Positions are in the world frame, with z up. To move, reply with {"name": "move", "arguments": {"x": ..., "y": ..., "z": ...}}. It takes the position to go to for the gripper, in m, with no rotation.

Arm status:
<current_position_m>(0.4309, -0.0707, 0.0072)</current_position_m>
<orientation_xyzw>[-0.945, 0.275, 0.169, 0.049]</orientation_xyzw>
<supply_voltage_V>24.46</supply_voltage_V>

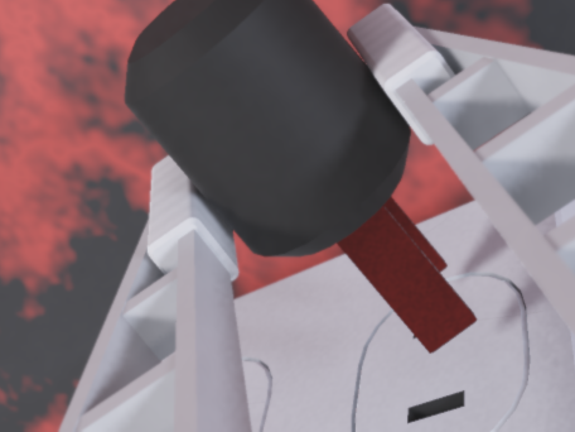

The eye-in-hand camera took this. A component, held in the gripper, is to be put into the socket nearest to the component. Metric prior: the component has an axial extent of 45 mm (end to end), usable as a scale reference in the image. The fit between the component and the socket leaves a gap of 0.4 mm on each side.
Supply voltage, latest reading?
24.46 V

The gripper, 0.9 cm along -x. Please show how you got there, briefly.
Now at (0.4309, -0.0707, 0.0072)
Move by (-0.0090, 0.0000, 0.0000)
x: 0.4309 - 0.0090 = 0.4219
y: -0.0707 + 0.0000 = -0.0707
z: 0.0072 + 0.0000 = 0.0072
So: {"name": "move", "arguments": {"x": 0.4219, "y": -0.0707, "z": 0.0072}}
